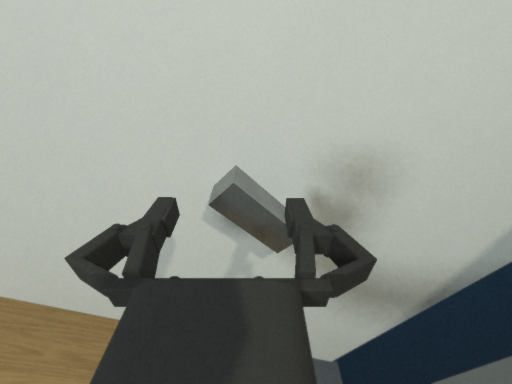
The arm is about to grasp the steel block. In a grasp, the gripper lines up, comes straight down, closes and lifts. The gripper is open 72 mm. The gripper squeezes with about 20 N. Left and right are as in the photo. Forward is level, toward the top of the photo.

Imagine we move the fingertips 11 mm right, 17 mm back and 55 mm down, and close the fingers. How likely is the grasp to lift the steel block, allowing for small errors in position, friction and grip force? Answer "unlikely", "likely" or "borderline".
unlikely

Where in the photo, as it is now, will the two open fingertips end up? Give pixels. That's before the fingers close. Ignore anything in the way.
(211, 183) and (289, 184)

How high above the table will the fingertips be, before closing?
20 mm

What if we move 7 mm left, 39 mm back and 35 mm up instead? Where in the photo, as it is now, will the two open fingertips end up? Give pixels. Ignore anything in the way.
(163, 286) and (275, 287)

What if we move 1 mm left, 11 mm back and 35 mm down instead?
(191, 189) and (278, 190)

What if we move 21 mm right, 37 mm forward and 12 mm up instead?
(197, 165) and (332, 166)

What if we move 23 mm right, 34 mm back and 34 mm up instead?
(210, 281) and (323, 281)

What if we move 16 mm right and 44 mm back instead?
(210, 249) and (301, 250)

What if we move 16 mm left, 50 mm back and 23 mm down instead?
(179, 233) and (260, 234)

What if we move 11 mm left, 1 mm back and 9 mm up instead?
(157, 216) and (269, 217)

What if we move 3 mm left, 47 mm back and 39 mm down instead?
(196, 219) and (273, 219)
